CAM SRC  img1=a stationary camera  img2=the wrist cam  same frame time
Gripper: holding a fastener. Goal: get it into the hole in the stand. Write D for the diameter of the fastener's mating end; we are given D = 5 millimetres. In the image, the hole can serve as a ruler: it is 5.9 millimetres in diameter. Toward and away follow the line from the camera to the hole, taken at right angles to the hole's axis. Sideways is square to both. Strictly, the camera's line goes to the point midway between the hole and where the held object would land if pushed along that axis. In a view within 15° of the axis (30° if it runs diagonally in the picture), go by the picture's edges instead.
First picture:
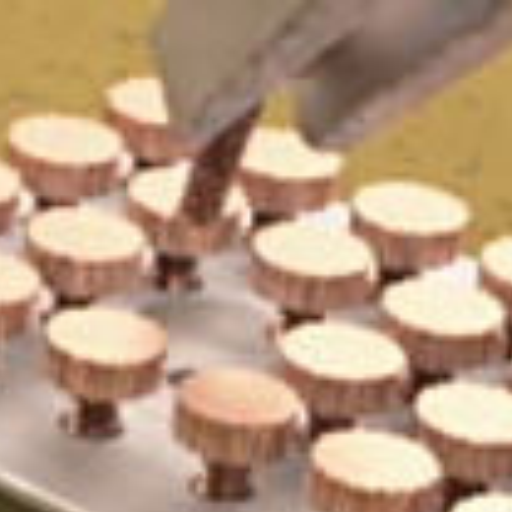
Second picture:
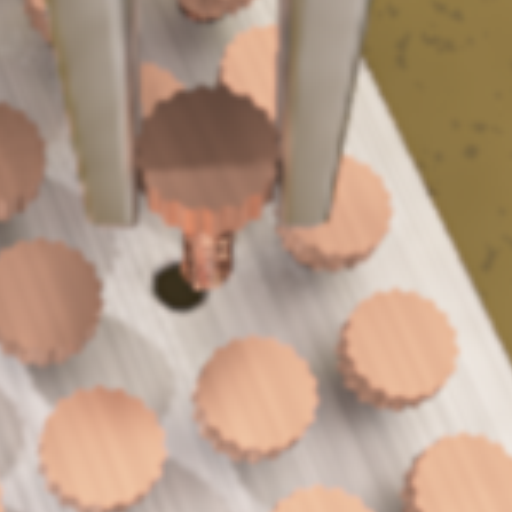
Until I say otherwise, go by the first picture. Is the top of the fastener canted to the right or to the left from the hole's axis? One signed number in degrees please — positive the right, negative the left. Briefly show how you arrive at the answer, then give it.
Lower end at (195, 220)
10 mm back along its center line: (229, 127)
If it were straight, that would be at (211, 126)
The difference has a component of 17.5 px to the right
At about 10.32 px/mm, that's 17.5 / 10.32 = 1.7 mm
Its top leans asin(1.7 / 10) = 10° that way, so its lower end points to the left
So: 10

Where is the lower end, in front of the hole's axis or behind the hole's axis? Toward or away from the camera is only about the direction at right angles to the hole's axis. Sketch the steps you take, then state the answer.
The first picture: lower end at (195, 220), hole at (196, 379)
The second picture: lower end at (208, 267), hole at (180, 284)
Let g be the gap along the axis, d the offset away from the first picture's camera, and s the offset to the right in the first picture
s ≈ -2.7 mm
In the first picture it looks 15.4 mm out along the axis: 0.9 g + 0.43 d = 15.4
In the second picture it looks 2.5 mm out along the axis: 0.42 g - 0.88 d + 0.2 s = 2.5
Solving: g = 15.3 mm, d = 3.8 mm
So: behind

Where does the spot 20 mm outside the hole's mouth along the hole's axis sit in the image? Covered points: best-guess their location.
(228, 195)

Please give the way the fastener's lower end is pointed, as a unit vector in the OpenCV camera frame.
[-0.23, 0.81, 0.54]

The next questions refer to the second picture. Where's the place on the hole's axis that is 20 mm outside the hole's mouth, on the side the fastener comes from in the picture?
(214, 201)

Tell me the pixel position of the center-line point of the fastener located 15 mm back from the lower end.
(208, 190)

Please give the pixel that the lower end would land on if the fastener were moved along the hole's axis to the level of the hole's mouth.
(182, 325)

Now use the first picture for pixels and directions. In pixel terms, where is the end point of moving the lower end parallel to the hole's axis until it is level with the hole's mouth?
(172, 359)
